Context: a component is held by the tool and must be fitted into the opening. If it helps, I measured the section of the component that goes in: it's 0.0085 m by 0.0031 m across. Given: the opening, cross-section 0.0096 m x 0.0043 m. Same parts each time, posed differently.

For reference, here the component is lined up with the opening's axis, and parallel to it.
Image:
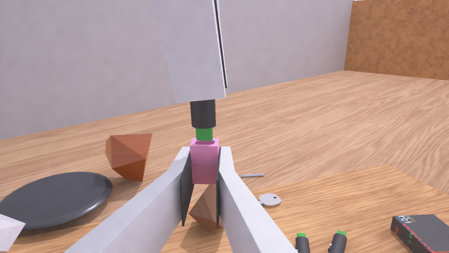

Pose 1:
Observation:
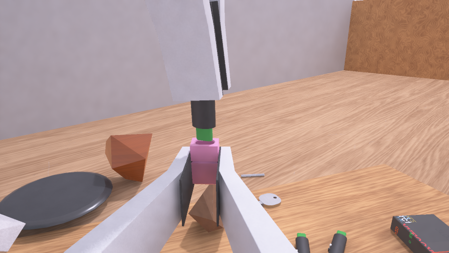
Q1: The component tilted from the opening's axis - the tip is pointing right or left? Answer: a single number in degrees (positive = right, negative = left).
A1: 0
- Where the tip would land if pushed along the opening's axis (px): (204, 141)
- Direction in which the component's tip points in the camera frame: [0.02, 0.90, 0.43]

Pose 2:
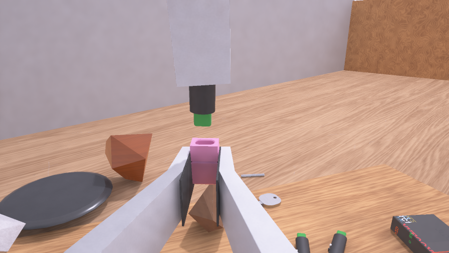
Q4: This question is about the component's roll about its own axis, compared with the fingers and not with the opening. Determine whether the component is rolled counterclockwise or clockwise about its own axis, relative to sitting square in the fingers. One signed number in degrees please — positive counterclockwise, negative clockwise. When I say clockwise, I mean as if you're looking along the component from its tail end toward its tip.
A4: -7
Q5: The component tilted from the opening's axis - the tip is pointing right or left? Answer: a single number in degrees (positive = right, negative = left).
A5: -2
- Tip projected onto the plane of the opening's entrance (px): (203, 143)
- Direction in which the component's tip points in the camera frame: [-0.03, 0.86, 0.51]

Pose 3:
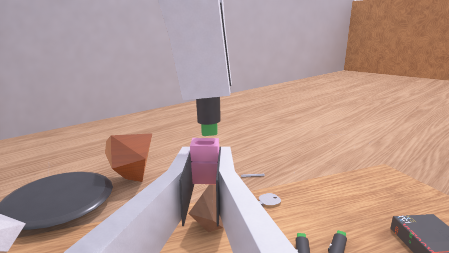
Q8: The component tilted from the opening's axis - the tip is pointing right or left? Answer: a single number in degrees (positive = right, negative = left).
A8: 0
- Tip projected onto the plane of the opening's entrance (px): (209, 134)
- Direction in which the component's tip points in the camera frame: [0.02, 0.89, 0.45]

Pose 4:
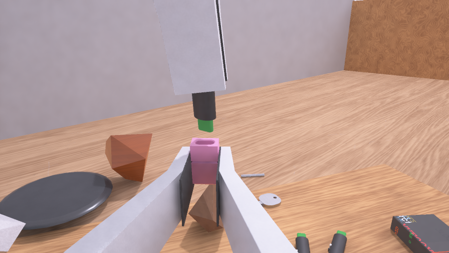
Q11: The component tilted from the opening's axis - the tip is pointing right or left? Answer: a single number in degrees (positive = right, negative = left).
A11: 1
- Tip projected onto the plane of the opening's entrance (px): (206, 137)
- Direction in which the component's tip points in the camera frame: [0.03, 0.86, 0.51]

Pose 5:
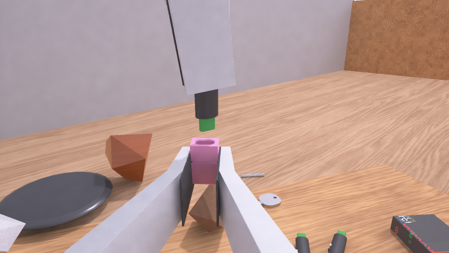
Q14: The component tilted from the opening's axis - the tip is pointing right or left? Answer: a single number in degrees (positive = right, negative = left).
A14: -1
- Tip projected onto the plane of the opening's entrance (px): (207, 138)
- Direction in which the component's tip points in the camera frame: [-0.01, 0.89, 0.45]

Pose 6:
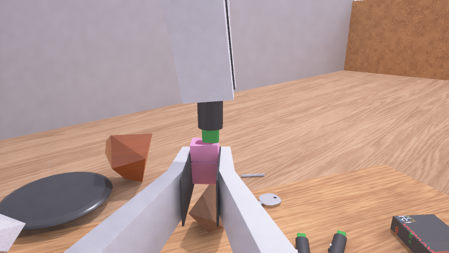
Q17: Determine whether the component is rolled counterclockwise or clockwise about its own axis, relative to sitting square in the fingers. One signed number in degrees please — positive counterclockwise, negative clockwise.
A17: 0
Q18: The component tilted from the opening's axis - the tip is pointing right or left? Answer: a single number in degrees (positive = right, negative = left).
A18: -1
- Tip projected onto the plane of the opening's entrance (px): (210, 144)
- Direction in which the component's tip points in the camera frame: [0.00, 0.91, 0.42]

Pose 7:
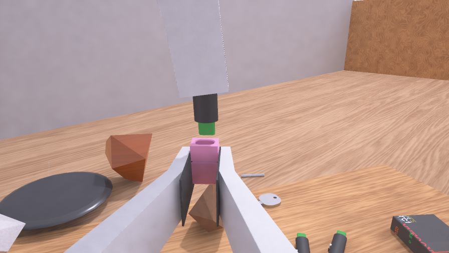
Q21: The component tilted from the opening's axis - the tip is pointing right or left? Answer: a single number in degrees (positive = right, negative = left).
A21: 0
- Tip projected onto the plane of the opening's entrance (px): (207, 138)
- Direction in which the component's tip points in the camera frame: [0.02, 0.90, 0.43]
